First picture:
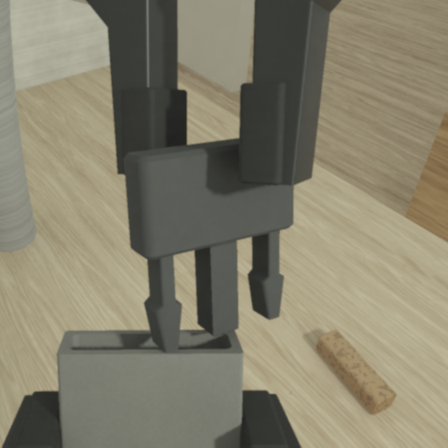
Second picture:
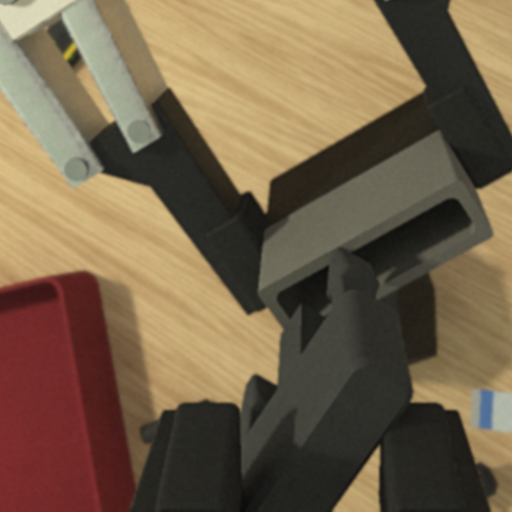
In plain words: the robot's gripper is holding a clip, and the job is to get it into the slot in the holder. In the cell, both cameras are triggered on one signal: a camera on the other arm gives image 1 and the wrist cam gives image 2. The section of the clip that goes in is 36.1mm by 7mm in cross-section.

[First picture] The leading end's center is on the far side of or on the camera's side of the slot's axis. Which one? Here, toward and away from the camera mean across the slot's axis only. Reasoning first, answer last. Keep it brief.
The first picture: leading end at (217, 328), slot at (149, 341)
The second picture: leading end at (307, 327), slot at (374, 264)
Let g be the gap along the axis, d the offset away from the first picture's camera, and s the offset to the right in the first picture
s ≈ 16.1 mm
In the first picture it looks 3.0 mm out along the axis: 0.91 g + 0.42 d - 0.03 s = 3.0
In the second picture it looks 9.6 mm out along the axis: 0.49 g + 0.82 d + 0.3 s = 9.6
Solving: g = 1.6 mm, d = 4.9 mm
So: Far side
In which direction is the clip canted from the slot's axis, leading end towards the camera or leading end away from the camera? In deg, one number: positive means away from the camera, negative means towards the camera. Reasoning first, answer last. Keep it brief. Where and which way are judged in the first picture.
If it were straight, the clip would be seen about 66° from end-on
It's seen about 62° from end-on
Its rear end leans 66 - 62 = 4° towards the camera, so its leading end points away from the camera
So: 4
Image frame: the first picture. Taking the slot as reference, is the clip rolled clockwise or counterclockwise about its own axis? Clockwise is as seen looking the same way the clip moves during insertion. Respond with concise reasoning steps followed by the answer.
Across its leading end, its midline runs from (158, 346) to (271, 311)
Matched to the slot, that would run from (150, 331) to (285, 324)
So it's rolled about 26° counterclockwise
So: Counterclockwise
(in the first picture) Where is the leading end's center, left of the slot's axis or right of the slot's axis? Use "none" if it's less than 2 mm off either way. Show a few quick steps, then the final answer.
Leading end at (217, 328), slot at (149, 341)
Gap along the axis ≈ 1.6 mm
Pushed straight in, it lands at (217, 334)
Its miss has a component of 67.8 px right
Scale that way ≈ 4.2 px/mm
Offset = 67.8 / 4.2 = 16.1 mm
So: Right
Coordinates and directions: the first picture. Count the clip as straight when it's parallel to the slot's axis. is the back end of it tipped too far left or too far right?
left
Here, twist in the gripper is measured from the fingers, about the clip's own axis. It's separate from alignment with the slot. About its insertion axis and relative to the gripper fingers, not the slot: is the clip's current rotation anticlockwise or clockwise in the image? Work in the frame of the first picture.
clockwise
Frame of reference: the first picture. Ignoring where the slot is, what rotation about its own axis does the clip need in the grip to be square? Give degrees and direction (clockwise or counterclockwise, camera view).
32° counterclockwise
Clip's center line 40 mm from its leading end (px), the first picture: (212, 164)
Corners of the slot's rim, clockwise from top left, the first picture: (72, 334), (227, 333), (232, 349), (67, 350)
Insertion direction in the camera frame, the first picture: [0.01, 0.98, 0.18]
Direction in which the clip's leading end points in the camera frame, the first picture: [0.06, 0.97, 0.25]
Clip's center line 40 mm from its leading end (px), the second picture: (307, 467)
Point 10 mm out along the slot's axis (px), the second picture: (378, 294)
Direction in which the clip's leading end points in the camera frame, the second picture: [-0.01, -0.21, 0.98]
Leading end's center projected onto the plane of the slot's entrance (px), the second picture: (307, 322)
